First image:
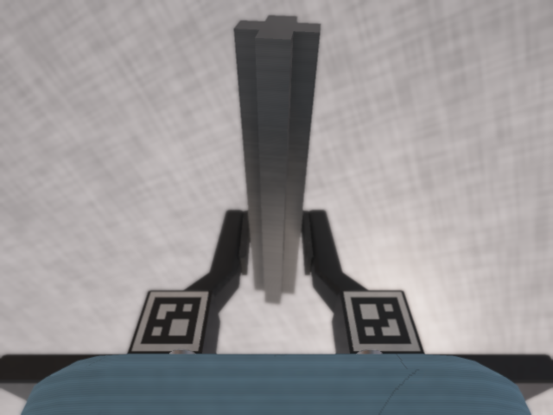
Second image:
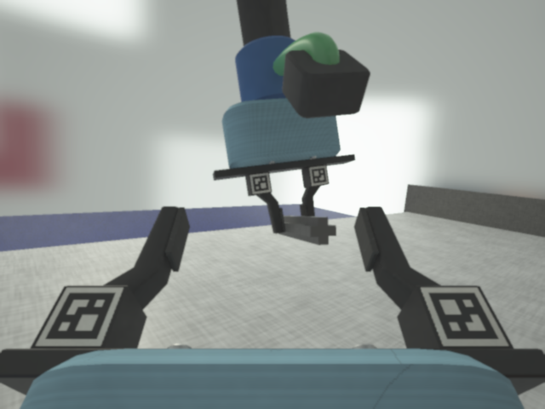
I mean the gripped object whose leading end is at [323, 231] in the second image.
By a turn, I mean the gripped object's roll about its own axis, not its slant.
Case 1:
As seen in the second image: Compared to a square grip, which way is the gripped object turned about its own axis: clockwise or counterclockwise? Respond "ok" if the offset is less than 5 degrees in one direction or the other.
clockwise
